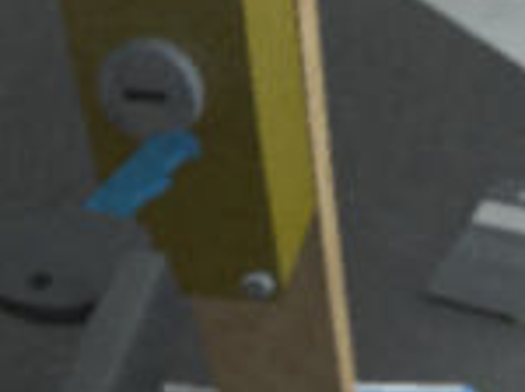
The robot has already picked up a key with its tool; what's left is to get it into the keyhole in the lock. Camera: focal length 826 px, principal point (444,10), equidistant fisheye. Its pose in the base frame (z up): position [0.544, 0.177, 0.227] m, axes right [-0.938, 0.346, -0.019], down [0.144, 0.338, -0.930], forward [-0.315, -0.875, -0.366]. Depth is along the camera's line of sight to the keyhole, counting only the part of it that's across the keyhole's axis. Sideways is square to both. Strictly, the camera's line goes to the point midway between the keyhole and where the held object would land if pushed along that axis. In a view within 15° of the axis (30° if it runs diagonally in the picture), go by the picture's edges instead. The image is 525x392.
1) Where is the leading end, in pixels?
(184,137)

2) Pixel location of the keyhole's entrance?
(145,96)

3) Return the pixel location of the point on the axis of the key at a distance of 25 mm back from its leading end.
(118,207)

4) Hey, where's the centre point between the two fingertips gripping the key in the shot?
(54,271)

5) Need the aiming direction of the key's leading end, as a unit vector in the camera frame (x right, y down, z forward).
[0.14, -0.30, 0.94]

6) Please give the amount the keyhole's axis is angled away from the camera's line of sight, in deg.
37 deg

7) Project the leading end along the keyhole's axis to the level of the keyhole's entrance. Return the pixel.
(195,120)

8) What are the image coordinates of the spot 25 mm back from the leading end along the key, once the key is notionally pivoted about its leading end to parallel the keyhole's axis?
(129,218)

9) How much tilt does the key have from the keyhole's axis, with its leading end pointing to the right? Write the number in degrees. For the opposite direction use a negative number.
5

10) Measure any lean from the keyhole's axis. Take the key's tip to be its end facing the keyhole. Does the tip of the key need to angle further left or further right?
Further left

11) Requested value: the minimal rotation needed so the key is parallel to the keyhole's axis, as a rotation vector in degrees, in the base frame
[-4, 2, 4]

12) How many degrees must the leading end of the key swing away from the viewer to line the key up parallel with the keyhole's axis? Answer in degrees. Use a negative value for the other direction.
-1

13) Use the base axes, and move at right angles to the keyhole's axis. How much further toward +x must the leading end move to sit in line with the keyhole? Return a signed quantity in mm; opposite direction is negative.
8.6

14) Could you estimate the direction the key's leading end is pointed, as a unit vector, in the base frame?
[-0.47, -0.88, -0.07]

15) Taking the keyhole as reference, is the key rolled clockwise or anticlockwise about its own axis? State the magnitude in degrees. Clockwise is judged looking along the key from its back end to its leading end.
clockwise, 2 deg

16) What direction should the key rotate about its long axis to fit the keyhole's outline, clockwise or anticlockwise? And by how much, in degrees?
anticlockwise, 2 deg

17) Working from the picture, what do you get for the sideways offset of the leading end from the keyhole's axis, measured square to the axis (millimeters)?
10.6 mm
